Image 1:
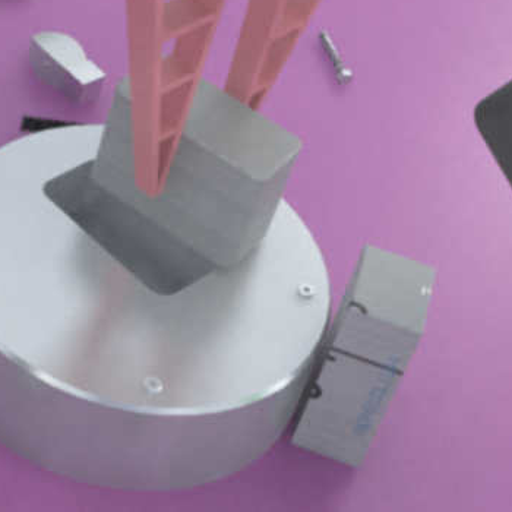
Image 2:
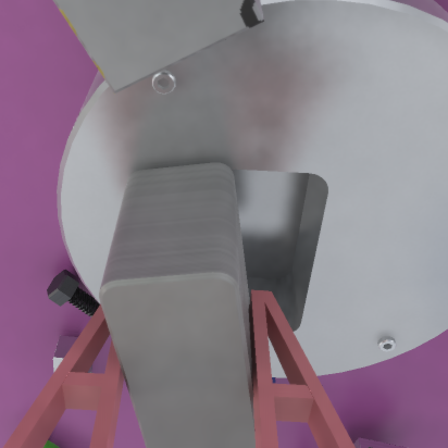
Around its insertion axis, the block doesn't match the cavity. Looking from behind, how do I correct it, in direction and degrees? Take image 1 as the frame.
Clockwise by 10°
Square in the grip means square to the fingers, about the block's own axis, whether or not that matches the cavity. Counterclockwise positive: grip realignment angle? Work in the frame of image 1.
-10°
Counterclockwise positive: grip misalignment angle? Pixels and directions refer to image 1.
+10°
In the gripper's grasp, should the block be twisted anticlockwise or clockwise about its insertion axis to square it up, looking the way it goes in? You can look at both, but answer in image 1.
Clockwise
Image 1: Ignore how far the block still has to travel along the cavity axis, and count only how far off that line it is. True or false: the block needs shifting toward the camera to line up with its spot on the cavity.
True
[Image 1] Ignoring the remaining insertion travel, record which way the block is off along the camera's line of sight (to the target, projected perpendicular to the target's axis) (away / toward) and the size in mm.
Away, 11.6 mm
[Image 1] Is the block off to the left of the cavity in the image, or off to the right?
It's off to the right.
